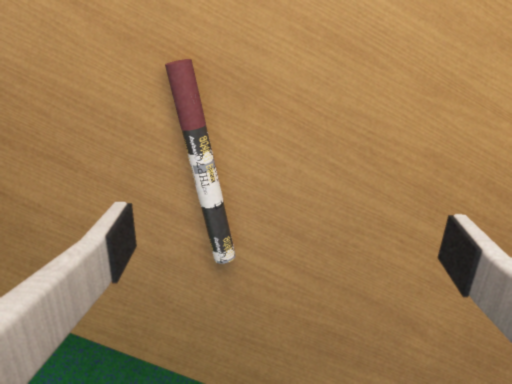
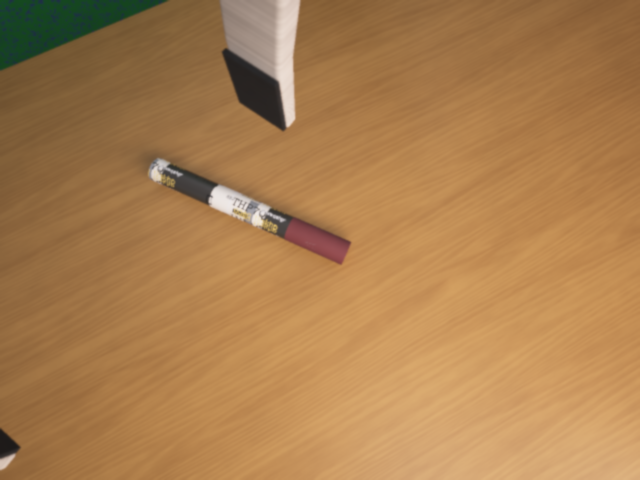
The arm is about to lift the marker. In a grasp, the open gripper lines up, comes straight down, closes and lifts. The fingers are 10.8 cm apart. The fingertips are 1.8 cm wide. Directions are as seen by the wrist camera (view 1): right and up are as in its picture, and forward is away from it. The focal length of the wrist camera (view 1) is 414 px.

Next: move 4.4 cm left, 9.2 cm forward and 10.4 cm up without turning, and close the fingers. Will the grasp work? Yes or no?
No

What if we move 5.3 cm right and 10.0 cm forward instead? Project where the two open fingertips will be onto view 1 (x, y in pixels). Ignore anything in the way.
(273, 211) and (455, 218)

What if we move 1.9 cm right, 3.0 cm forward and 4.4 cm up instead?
(201, 116) and (456, 125)
